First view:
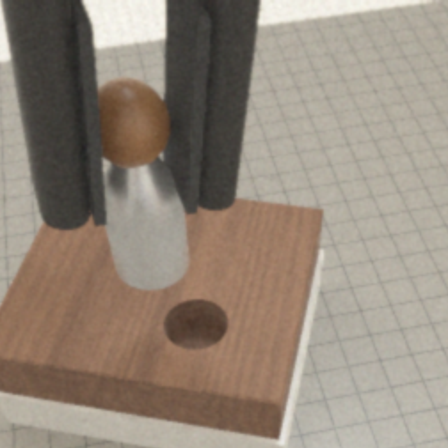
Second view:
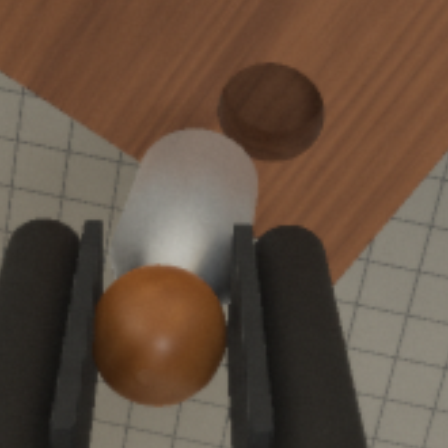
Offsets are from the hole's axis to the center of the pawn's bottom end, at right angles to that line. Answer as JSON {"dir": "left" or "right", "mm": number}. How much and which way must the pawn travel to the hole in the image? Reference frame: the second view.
{"dir": "right", "mm": 8.6}
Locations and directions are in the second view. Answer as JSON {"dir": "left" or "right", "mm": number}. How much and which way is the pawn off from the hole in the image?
{"dir": "left", "mm": 8.6}
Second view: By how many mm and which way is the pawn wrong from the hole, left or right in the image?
8.6 mm left
